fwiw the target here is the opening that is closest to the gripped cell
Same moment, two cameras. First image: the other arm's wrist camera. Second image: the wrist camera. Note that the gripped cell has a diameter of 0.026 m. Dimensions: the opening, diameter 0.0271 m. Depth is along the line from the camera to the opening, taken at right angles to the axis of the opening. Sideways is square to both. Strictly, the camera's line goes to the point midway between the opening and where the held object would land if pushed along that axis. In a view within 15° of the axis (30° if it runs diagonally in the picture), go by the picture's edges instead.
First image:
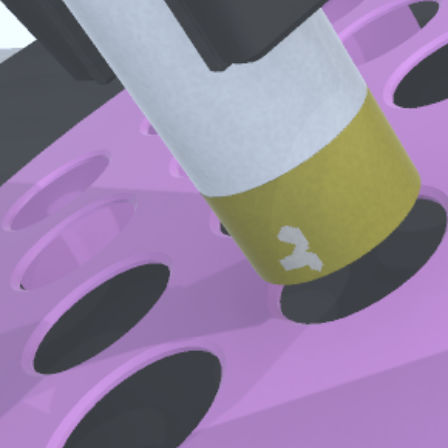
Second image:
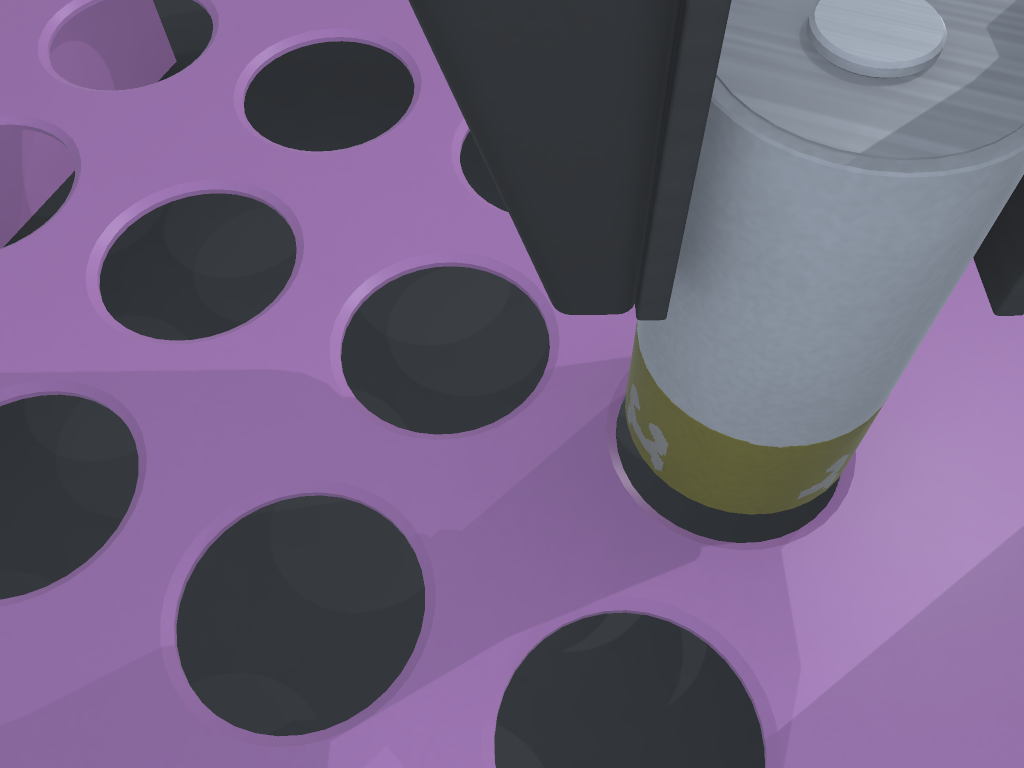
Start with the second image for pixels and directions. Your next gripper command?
It's lined up and straight, so slide it straight in.
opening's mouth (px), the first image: (357, 251)
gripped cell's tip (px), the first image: (338, 222)
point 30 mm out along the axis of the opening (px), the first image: (244, 75)
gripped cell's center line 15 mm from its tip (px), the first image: (282, 135)
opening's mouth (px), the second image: (729, 434)
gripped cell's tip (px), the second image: (738, 411)
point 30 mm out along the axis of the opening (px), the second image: (789, 273)
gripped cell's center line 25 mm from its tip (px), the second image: (788, 271)
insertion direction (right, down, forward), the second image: [0.01, 0.54, 0.84]
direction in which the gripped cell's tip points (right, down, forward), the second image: [0.02, 0.54, 0.84]
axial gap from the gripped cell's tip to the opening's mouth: 5.4 mm
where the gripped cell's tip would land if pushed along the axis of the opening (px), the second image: (730, 435)
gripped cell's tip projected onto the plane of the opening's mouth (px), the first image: (357, 251)
